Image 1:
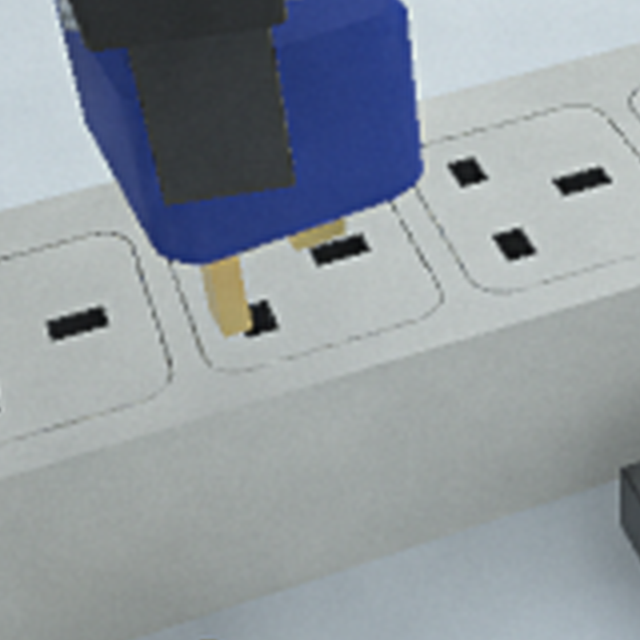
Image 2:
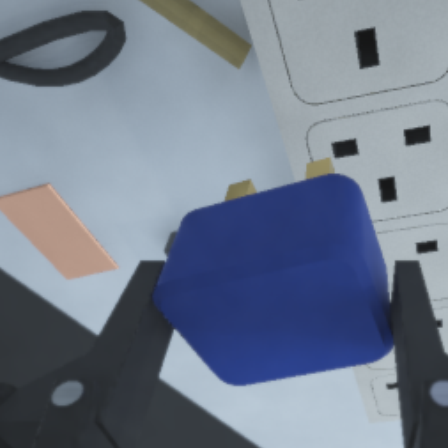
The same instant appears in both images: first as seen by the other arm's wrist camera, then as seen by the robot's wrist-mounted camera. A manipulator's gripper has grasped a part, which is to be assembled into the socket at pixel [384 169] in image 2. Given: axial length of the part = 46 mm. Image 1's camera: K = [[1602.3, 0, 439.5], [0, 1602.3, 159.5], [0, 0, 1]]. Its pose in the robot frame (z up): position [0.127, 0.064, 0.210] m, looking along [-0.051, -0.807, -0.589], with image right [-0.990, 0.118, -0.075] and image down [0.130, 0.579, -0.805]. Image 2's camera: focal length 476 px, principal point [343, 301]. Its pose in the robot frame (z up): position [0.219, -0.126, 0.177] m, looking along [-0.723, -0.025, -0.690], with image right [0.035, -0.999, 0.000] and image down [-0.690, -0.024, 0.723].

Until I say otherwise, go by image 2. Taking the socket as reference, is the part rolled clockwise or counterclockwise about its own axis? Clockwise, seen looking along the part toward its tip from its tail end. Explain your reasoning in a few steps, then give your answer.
Across its tip, its midline runs from [247, 217] to [343, 192]
Matched to the socket, that would run from [245, 213] to [344, 197]
So it's rolled about 6° counterclockwise
So: counterclockwise
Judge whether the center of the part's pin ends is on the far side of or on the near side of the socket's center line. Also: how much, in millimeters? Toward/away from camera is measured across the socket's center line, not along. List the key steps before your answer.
Image 2: tip at [294, 205], socket at [384, 169]
Image 1: tip at [268, 254], socket at [296, 261]
Let g be the gap along the axis, d the offset away from image 2's camera, and s the offset to the right in image 2
s ≈ -26.7 mm
In image 2 it looks 6.0 mm out along the axis: 0.52 g + 0.84 d + 0.14 s = 6.0
In image 1 it looks 1.7 mm out along the axis: 0.78 g - 0.02 d + 0.63 s = 1.7
Solving: g = 23.7 mm, d = -3.1 mm
So: near side, 3.1 mm
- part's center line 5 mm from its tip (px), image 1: [263, 227]
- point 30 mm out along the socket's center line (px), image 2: [391, 228]
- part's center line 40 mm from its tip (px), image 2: [281, 312]
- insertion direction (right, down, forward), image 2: [0.00, -0.72, 0.69]
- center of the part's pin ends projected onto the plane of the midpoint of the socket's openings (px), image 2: [299, 160]
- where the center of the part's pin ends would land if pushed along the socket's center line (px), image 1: [289, 375]
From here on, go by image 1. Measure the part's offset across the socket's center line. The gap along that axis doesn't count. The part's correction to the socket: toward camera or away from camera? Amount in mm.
Away from camera, 26.6 mm.
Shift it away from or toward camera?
Away
